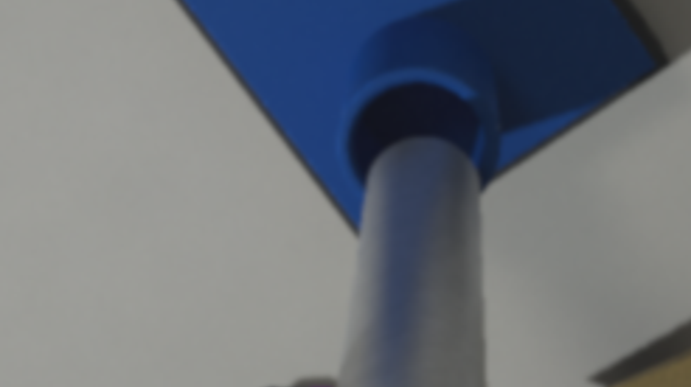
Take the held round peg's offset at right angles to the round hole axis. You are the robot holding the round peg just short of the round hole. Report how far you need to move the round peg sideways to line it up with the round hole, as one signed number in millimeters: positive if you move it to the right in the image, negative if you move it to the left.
-1 mm
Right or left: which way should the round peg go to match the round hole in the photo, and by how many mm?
Left, 1 mm
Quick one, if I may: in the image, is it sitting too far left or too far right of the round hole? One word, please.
right
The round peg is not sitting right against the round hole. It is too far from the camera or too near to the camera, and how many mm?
Too far from the camera, by 3 mm.
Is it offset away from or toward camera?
Away
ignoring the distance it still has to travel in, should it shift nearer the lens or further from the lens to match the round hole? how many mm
nearer the lens, 3 mm
